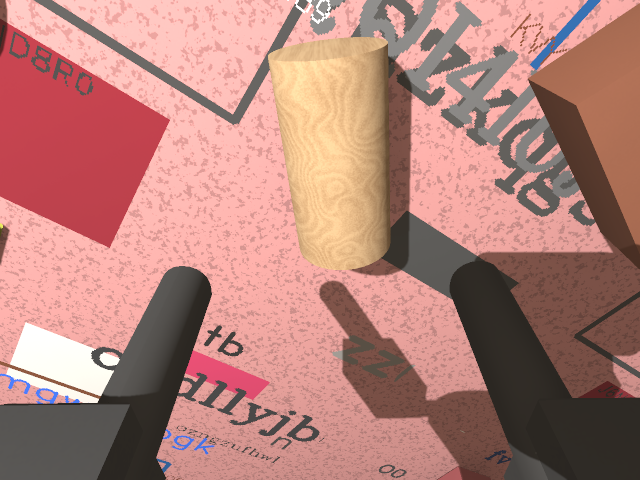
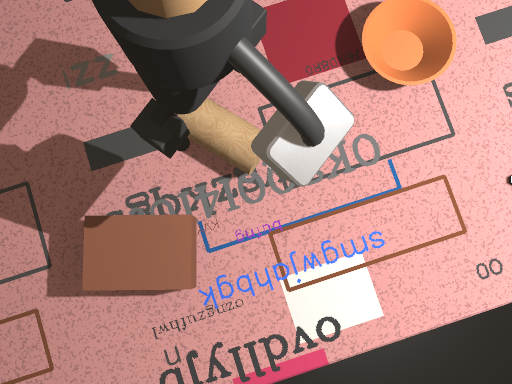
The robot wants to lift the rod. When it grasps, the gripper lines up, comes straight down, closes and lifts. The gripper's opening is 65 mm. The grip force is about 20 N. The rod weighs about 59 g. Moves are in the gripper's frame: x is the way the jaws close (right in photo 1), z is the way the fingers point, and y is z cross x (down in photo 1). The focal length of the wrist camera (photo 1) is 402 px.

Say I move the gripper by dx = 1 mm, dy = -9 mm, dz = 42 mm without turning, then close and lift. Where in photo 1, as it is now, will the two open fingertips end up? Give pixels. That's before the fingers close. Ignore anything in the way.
(236, 185) and (423, 180)

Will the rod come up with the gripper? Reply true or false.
false

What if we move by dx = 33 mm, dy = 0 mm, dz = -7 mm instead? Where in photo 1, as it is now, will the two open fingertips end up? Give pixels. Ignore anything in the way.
(331, 298) and (585, 295)

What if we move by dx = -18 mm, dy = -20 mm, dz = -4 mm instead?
(117, 232) and (387, 227)
